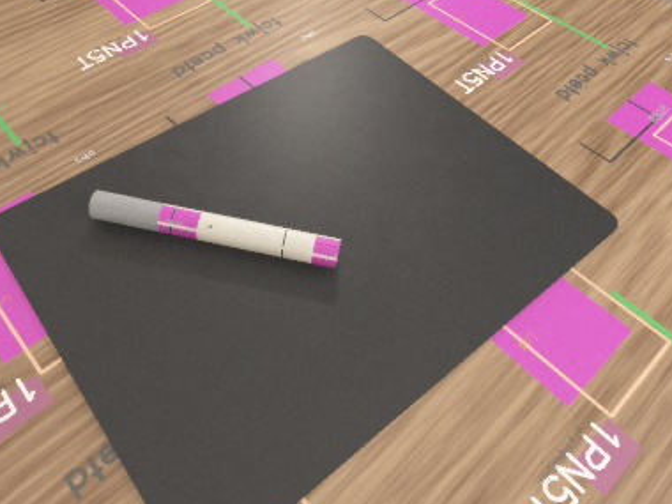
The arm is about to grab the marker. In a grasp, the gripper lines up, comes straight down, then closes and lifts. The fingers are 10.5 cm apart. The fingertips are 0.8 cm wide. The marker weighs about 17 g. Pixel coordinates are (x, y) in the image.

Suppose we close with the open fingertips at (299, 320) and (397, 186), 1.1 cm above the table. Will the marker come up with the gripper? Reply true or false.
false
